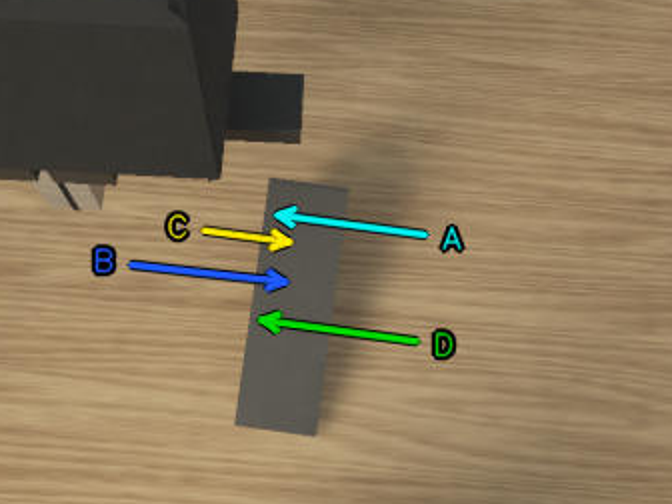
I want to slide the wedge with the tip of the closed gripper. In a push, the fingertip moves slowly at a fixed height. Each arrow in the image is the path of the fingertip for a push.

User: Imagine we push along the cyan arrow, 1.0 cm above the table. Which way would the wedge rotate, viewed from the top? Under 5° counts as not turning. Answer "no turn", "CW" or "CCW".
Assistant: CCW

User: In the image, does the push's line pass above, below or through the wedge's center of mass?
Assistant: Above it

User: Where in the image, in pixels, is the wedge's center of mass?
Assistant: [297, 281]

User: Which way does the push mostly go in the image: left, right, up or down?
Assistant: left

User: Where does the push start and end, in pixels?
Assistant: From [424, 234] to [277, 215]
